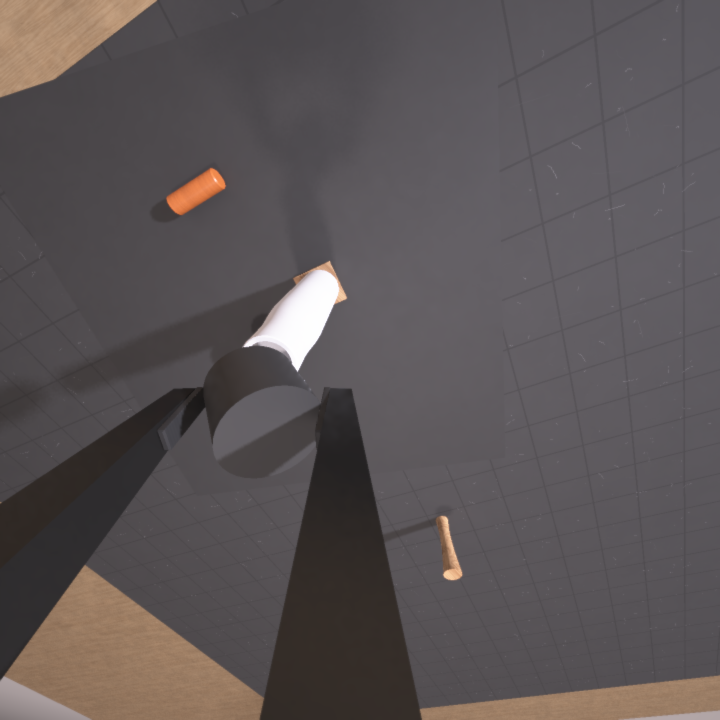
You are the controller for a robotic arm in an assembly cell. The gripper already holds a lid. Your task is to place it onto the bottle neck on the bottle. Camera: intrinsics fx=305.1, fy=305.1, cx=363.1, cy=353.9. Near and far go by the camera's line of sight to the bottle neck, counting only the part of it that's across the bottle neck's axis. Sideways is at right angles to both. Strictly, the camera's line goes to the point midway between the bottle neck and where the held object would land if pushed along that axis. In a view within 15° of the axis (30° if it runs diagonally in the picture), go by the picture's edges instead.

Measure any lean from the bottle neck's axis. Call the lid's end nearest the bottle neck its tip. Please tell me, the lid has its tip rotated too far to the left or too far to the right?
Too far to the left.
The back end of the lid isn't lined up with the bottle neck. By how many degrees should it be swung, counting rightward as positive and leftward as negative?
-26°
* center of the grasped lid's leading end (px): (252, 386)
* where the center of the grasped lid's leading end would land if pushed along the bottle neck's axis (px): (277, 349)
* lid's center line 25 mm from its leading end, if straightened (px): (222, 430)
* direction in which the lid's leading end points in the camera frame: [-0.49, -0.41, 0.77]
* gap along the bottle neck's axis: 3.22 cm
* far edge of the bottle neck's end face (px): (255, 382)
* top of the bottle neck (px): (268, 363)
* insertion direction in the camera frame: [0.04, -0.44, 0.90]
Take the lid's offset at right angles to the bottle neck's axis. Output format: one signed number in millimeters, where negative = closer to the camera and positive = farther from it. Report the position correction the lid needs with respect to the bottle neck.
9.0
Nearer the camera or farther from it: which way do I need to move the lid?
Farther from it.
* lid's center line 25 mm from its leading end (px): (270, 425)
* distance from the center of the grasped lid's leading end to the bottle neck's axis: 0.90 cm
